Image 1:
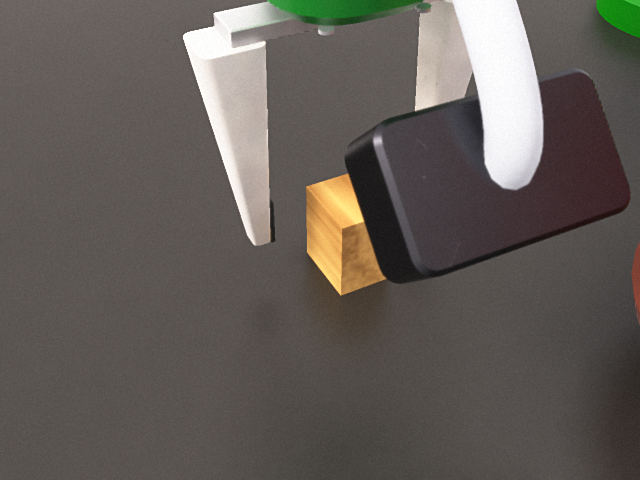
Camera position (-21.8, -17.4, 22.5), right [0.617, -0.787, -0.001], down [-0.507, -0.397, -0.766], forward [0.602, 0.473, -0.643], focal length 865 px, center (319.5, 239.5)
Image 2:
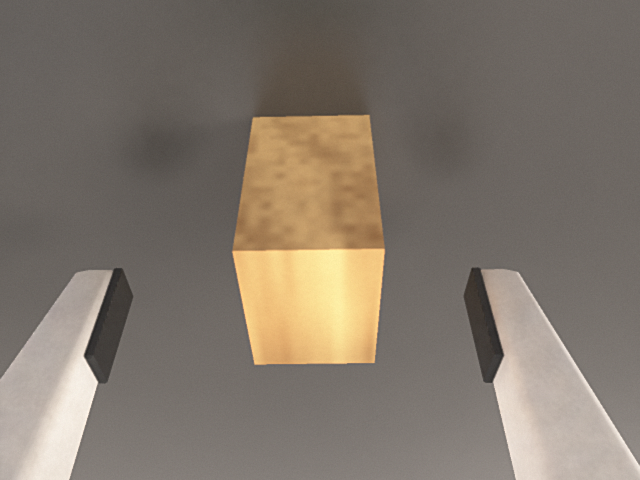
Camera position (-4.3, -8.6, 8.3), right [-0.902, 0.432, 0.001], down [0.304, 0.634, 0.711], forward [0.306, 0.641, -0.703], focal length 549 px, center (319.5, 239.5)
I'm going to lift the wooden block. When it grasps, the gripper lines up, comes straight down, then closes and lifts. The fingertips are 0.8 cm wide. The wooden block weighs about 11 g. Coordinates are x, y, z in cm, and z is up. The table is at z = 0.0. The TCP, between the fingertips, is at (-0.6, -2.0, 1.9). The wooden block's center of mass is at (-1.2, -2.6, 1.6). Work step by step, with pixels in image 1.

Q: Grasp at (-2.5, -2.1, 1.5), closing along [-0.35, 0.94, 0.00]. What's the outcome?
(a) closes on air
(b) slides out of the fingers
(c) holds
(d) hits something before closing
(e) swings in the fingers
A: Open fingertips: (241, 232) and (397, 264)
Their height above the table: 1.5 cm
Way in: clear.
The fingers overlap it by 1.8 cm from their tips.
They meet a corner or a slope.
That's too steep for friction to hold.
Answer: b
